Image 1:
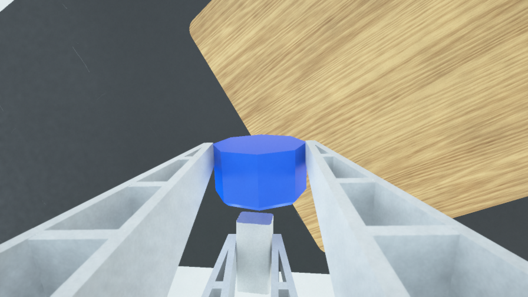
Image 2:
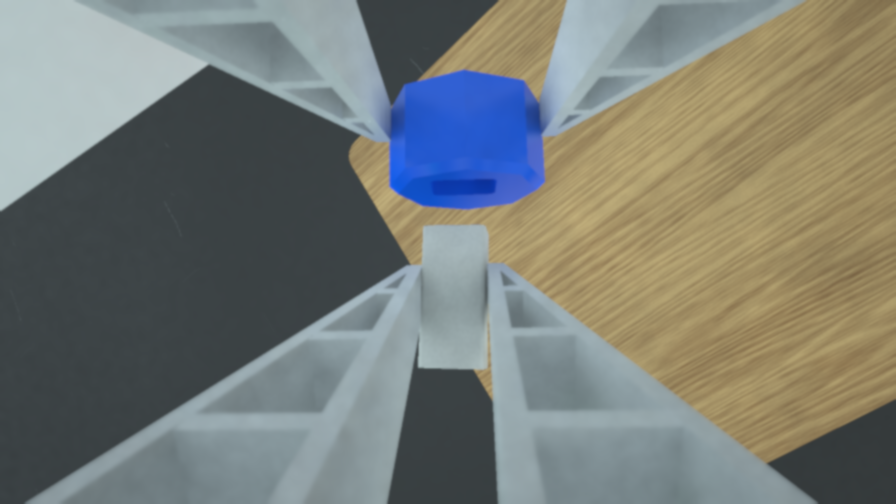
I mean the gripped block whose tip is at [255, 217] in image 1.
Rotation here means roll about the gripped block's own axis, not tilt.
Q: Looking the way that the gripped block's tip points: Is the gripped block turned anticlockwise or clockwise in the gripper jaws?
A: Anticlockwise
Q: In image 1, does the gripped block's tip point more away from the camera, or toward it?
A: Toward
